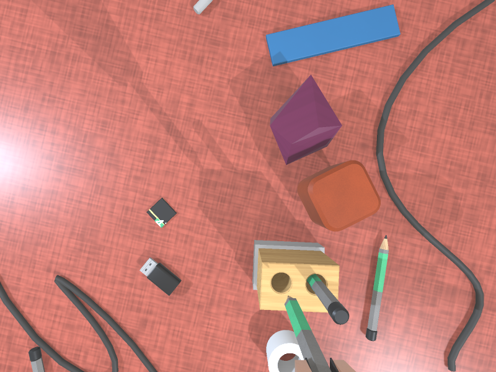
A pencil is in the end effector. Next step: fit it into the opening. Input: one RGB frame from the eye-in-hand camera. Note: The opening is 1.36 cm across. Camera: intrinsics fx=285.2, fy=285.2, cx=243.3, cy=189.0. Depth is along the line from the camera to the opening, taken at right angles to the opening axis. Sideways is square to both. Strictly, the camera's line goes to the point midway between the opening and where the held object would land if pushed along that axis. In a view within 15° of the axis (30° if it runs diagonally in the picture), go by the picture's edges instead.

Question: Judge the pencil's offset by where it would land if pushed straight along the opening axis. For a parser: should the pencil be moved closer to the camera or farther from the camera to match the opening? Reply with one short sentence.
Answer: It should be moved closer to the camera.
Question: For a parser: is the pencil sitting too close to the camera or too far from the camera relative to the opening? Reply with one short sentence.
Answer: It is too far from the camera.
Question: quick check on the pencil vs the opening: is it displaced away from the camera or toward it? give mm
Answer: away from the camera, 4.4 mm
